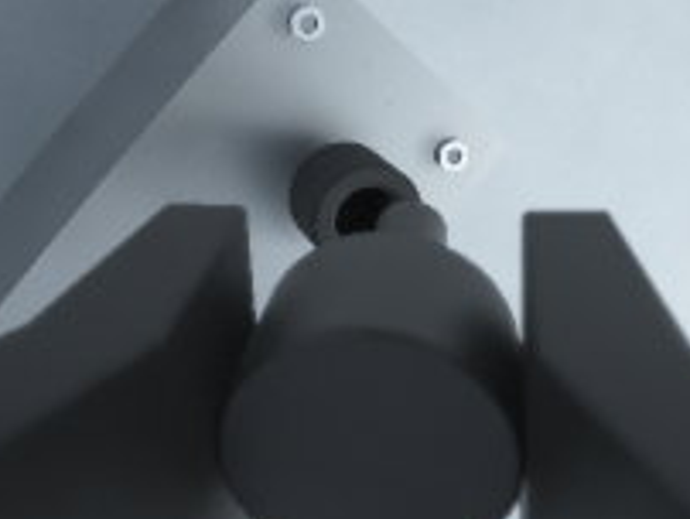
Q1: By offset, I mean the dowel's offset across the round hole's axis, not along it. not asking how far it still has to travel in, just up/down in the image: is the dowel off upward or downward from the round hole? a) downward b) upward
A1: b

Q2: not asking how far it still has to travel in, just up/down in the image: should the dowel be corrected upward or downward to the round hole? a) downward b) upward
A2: a

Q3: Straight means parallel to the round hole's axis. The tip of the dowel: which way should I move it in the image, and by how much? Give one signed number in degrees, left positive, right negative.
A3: 27°

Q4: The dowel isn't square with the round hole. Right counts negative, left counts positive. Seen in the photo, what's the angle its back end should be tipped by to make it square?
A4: -27°
